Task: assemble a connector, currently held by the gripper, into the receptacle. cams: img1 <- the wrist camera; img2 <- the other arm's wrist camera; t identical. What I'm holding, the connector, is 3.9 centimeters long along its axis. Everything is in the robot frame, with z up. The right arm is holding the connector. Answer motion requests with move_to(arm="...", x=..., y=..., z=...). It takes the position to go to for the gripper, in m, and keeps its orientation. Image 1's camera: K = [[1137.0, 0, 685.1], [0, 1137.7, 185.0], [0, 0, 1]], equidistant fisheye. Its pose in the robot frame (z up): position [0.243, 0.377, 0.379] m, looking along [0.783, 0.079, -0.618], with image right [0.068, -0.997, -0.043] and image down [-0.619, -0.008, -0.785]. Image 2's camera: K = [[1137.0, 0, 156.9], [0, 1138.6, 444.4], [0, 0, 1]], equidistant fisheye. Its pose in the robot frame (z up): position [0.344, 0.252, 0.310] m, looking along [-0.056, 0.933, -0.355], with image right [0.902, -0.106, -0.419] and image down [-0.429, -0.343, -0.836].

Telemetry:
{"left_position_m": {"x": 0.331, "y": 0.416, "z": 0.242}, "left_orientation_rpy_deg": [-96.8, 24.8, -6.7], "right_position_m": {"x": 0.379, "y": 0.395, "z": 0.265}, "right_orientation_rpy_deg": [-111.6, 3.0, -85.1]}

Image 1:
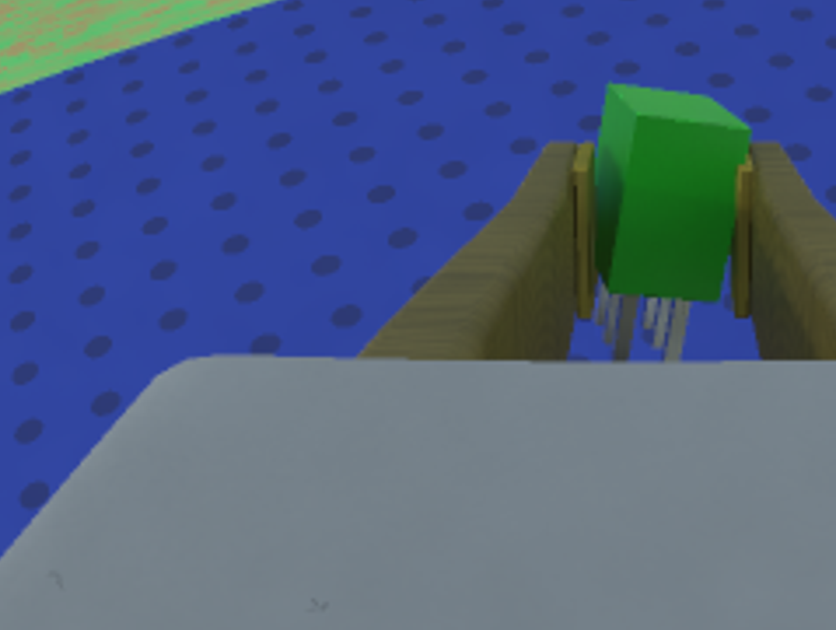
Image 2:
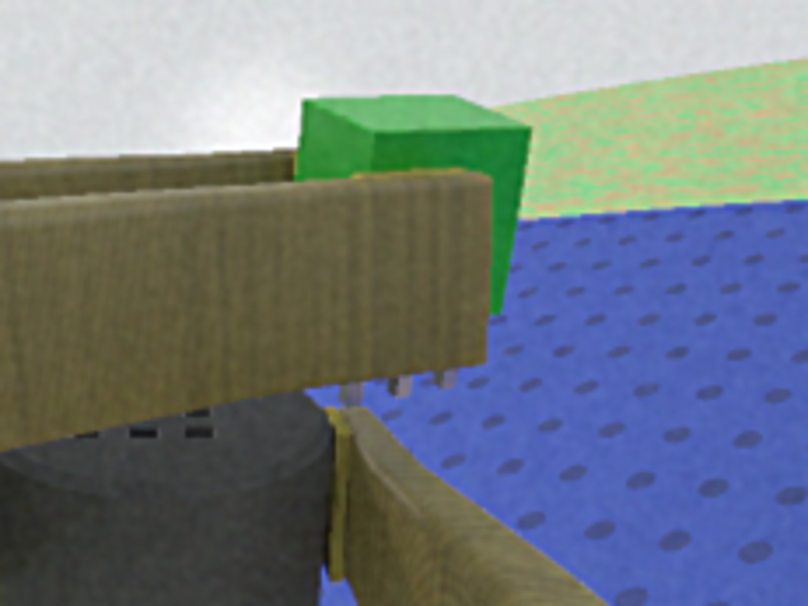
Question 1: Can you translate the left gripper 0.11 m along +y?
move_to(arm="left", x=0.331, y=0.526, z=0.242)
